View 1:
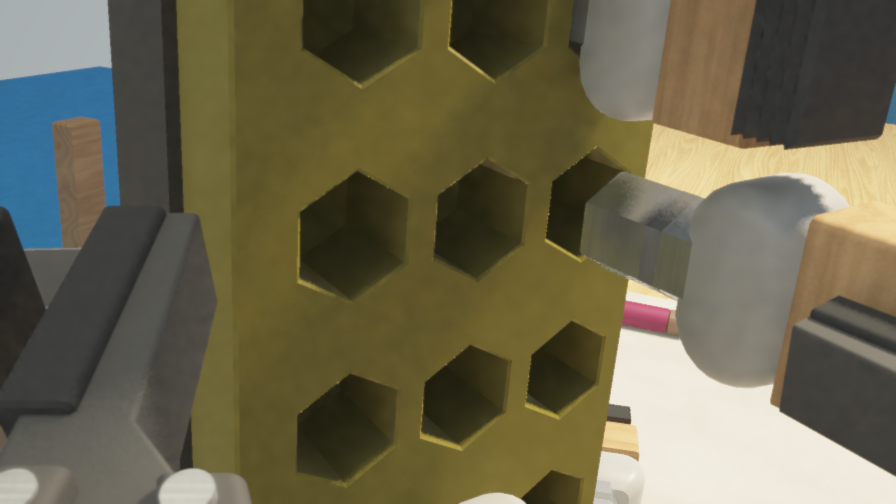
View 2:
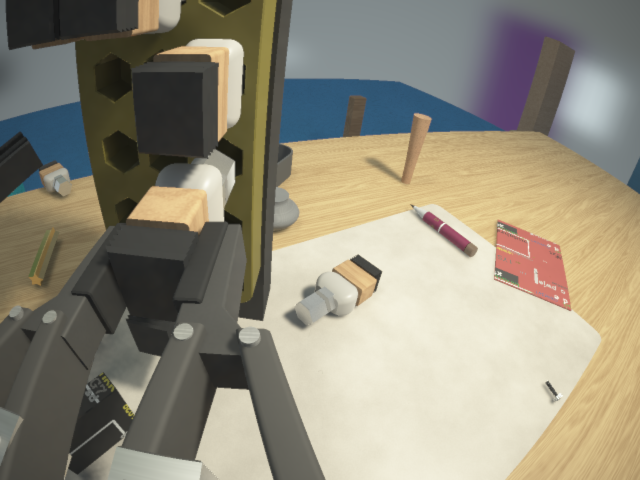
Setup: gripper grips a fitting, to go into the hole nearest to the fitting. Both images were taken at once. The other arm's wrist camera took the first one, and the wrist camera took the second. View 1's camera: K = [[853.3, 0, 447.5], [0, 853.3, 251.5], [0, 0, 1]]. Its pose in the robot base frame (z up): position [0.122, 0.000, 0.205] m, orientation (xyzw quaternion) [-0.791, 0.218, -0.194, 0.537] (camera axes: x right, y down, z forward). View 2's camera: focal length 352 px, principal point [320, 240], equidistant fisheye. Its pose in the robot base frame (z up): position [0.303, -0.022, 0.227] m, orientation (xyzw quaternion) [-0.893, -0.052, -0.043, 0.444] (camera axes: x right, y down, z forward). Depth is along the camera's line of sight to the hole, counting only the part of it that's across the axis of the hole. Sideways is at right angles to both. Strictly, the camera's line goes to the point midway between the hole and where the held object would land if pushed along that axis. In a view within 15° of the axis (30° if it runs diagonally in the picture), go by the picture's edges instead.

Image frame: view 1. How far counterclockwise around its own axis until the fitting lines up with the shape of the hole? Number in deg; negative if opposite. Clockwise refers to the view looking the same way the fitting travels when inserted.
-0.8

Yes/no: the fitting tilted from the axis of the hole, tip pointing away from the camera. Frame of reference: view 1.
no

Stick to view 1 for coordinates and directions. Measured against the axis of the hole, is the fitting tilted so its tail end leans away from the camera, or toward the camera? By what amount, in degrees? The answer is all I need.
away, 2.9 deg

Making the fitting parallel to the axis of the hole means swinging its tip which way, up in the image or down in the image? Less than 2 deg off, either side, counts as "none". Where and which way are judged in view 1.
none

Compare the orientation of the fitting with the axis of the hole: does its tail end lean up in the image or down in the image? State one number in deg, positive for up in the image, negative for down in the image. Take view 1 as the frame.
1.3

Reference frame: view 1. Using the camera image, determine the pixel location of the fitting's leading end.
[613, 220]

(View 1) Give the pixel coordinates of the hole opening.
[589, 205]

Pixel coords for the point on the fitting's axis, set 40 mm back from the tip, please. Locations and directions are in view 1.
[774, 284]

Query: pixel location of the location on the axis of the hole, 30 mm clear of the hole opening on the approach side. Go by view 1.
[692, 249]

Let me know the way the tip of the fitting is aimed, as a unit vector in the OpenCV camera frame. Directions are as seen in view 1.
[-0.60, -0.32, 0.73]

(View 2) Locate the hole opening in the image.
[220, 160]

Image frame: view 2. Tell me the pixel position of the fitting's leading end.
[215, 169]

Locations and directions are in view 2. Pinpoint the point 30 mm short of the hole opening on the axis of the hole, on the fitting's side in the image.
[199, 189]

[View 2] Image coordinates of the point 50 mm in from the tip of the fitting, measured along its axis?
[182, 230]

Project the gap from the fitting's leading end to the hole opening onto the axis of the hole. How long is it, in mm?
8 mm

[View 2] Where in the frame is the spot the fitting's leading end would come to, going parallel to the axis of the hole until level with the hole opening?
[220, 162]

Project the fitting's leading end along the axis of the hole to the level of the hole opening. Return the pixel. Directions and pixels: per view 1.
[588, 209]

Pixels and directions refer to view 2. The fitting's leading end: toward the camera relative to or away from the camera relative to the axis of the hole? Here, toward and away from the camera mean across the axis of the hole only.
away

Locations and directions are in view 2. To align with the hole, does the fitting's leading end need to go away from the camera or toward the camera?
toward
